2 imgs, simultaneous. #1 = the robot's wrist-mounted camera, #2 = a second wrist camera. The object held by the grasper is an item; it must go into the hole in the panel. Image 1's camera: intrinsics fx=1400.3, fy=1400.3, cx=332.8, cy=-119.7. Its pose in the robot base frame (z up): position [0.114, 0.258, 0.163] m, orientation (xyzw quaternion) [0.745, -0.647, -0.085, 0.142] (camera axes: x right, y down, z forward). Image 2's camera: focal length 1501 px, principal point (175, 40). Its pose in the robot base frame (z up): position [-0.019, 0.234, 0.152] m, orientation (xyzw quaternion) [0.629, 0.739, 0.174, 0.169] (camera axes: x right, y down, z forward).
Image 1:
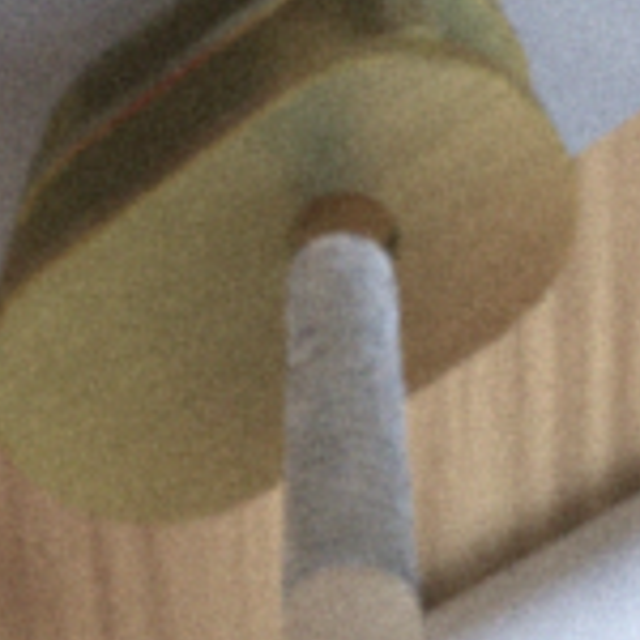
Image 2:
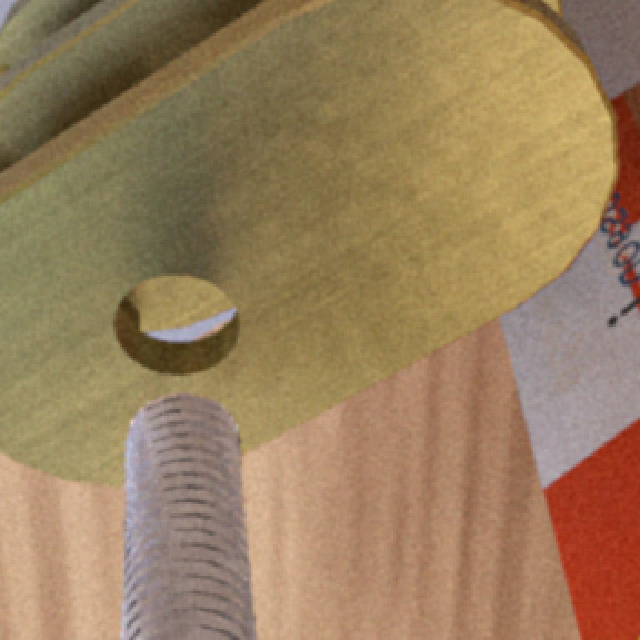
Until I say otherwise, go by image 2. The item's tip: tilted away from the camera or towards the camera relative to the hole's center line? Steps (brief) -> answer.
If it were straight, the item would be seen about 43° from end-on
It's seen about 38° from end-on
Its rear end leans 43 - 38 = 5° towards the camera, so its tip points away from the camera
=> away

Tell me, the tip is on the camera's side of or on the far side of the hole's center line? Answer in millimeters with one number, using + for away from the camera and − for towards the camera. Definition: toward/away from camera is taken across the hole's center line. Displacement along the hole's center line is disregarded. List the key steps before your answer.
Image 2: tip at (183, 436), hole at (176, 326)
Image 1: tip at (341, 275), hole at (343, 241)
Let g be the gap along the axis, d the offset away from image 2's camera, and s the offset to the right in image 2
s ≈ 0.8 mm
In image 2 it looks 7.5 mm out along the axis: 0.63 g + 0.78 d = 7.5
In image 1 it looks 2.4 mm out along the axis: 0.55 g - 0.83 d - 0.11 s = 2.4
Solving: g = 8.6 mm, d = 2.7 mm
=> 2.7

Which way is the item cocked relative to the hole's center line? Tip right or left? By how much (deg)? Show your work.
Tip at (183, 436)
10 mm back along its center line: (186, 537)
If it were straight, that would be at (178, 547)
The difference has a component of 6.7 px right
At about 15.85 px/mm, that's 6.7 / 15.85 = 0.4 mm
Its rear end leans asin(0.4 / 10) = 2° that way, so its tip points left
=> 2° left

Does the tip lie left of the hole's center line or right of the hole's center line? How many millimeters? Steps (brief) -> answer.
Tip at (183, 436), hole at (176, 326)
Gap along the axis ≈ 8.6 mm
Pushed straight in, it lands at (186, 354)
Its miss has a component of 10.9 px right
Scale that way ≈ 13.56 px/mm
Offset = 10.9 / 13.56 = 0.8 mm
=> 0.8 mm right

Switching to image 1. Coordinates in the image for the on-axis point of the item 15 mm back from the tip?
(345, 426)

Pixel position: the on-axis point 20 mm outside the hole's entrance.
(362, 407)

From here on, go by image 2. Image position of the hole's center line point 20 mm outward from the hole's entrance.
(166, 533)

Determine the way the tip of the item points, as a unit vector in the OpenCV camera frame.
[-0.01, -0.40, 0.92]

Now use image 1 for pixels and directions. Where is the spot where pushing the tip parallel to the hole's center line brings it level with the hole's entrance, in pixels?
(334, 212)

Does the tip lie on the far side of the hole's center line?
no

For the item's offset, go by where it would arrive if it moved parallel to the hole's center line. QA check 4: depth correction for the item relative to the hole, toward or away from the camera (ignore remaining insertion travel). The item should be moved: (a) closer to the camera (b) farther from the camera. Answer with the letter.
b

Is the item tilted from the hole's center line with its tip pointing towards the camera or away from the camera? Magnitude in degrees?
4° towards

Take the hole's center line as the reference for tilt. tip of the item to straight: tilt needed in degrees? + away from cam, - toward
+4°

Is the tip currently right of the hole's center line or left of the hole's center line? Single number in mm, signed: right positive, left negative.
-0.5
